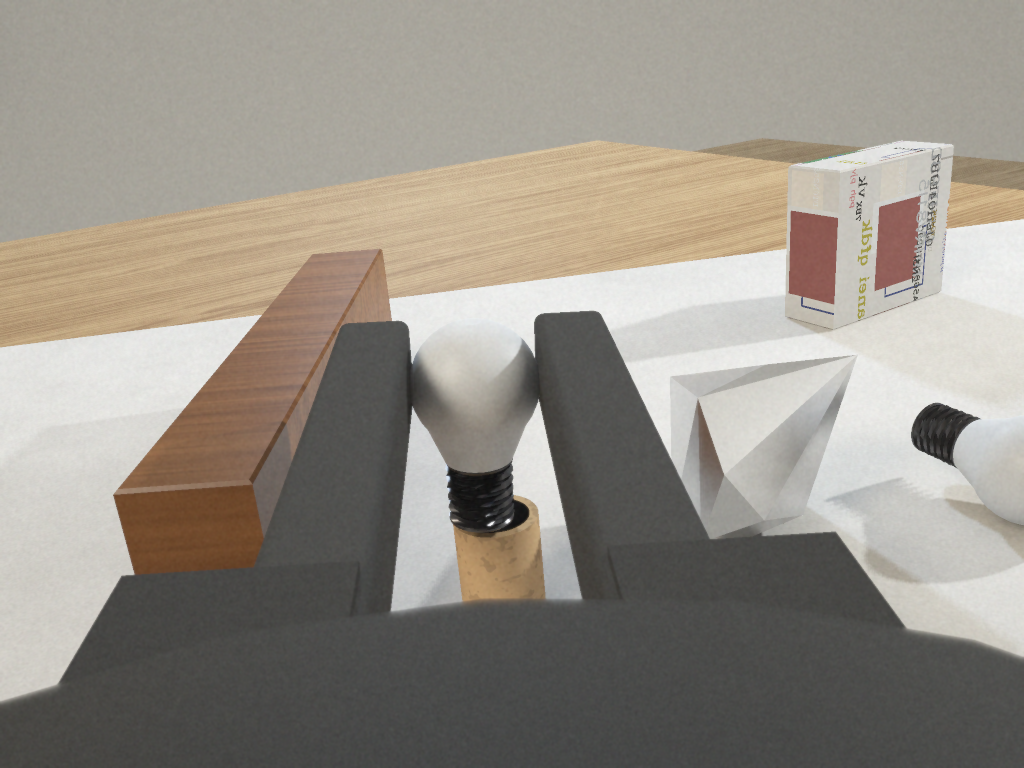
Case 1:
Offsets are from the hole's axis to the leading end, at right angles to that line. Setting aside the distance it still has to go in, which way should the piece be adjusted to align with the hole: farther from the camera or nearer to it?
Farther

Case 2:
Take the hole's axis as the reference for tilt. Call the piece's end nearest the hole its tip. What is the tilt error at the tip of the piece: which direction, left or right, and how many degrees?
Left, 3°

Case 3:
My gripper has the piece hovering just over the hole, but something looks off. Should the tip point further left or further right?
Further right.

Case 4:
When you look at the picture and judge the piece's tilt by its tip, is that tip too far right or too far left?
The tip is too far left.

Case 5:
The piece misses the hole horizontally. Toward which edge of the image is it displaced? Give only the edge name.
left

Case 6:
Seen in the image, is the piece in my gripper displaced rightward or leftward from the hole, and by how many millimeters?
Leftward, 2 mm

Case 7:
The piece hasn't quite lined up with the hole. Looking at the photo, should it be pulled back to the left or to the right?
It should be pulled back to the right.
